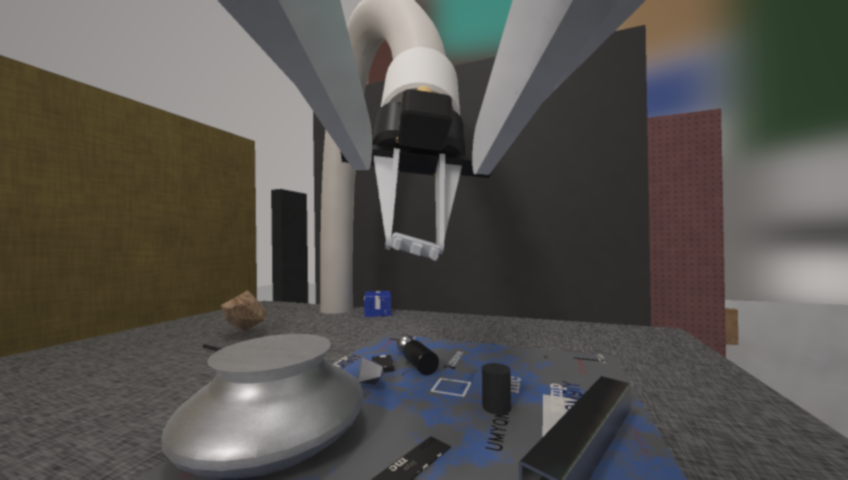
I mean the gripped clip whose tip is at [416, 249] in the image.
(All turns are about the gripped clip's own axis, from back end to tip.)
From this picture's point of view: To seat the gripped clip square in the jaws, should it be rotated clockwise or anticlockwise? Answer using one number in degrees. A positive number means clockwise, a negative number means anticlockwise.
-10.7
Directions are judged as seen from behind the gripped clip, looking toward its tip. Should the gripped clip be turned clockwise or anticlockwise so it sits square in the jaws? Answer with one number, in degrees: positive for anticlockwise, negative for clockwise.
-10.7
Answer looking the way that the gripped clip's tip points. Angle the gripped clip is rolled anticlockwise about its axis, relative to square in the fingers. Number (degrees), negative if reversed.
10.7
